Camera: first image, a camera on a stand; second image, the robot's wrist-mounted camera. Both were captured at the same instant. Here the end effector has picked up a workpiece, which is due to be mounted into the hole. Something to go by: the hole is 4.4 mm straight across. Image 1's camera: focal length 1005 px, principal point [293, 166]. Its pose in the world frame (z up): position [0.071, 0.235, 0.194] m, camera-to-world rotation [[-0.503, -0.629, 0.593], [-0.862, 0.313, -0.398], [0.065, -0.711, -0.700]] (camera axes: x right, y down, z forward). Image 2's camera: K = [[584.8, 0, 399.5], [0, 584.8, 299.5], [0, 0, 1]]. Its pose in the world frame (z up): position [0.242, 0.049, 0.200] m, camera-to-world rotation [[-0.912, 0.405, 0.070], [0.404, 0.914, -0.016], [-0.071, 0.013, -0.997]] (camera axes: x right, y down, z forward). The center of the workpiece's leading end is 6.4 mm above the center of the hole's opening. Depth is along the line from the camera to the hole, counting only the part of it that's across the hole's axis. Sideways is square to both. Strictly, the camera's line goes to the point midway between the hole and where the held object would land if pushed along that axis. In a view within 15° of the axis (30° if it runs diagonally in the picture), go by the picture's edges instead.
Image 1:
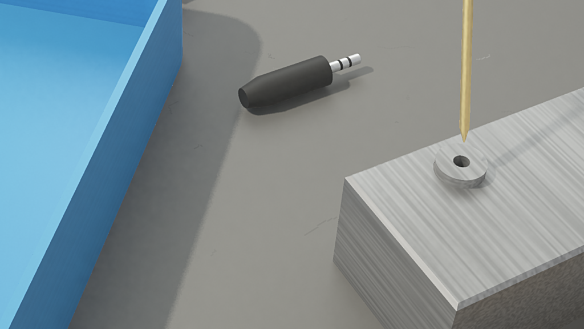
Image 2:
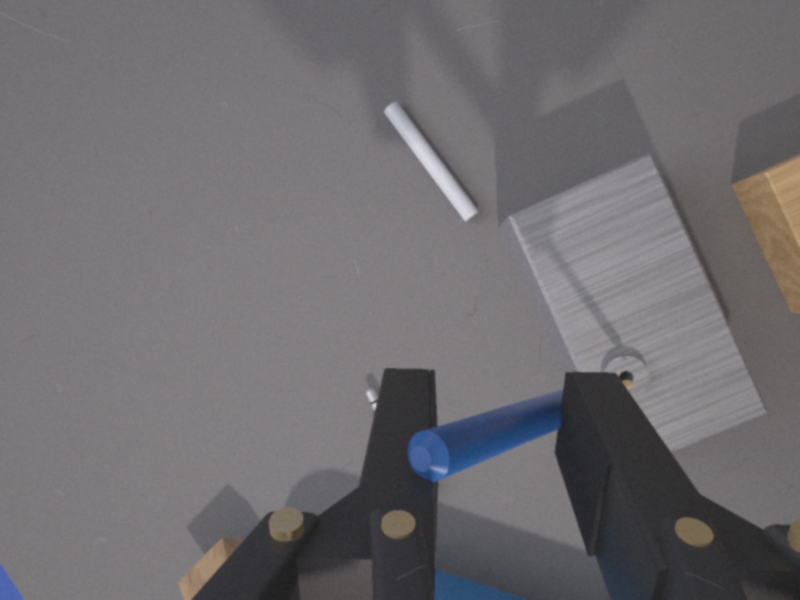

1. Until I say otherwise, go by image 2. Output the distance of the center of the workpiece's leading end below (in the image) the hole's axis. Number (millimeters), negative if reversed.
0.6
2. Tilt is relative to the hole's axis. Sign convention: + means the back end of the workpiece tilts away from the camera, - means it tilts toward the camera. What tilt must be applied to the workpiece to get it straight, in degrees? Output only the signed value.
+32
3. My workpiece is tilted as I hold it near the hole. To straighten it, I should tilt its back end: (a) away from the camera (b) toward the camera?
a
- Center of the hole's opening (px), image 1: [461, 161]
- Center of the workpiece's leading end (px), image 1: [464, 142]
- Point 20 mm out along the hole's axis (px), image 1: [476, 102]
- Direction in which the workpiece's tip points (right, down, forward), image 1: [0.00, 0.98, 0.18]
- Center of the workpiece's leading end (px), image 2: [632, 382]
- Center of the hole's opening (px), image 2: [626, 377]
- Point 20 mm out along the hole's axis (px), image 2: [649, 388]
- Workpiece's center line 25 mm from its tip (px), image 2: [601, 393]
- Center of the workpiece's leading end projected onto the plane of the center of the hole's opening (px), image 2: [625, 379]
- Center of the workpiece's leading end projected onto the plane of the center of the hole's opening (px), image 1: [459, 160]
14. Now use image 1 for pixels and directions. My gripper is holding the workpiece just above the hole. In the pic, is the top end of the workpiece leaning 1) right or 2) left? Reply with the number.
2
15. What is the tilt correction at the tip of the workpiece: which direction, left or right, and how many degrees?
Left, 12°
